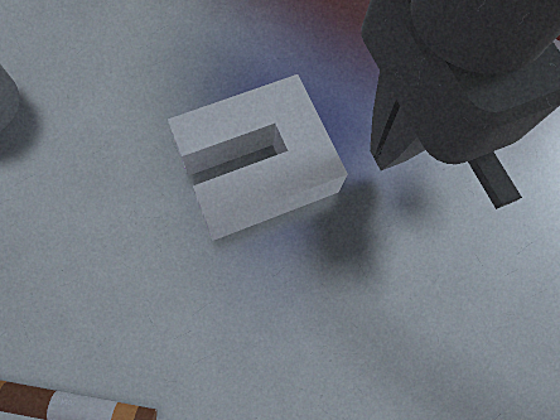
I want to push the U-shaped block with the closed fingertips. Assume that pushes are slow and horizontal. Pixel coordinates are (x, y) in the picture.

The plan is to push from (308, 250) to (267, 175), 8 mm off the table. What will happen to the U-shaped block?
It slides along with almost no turn.
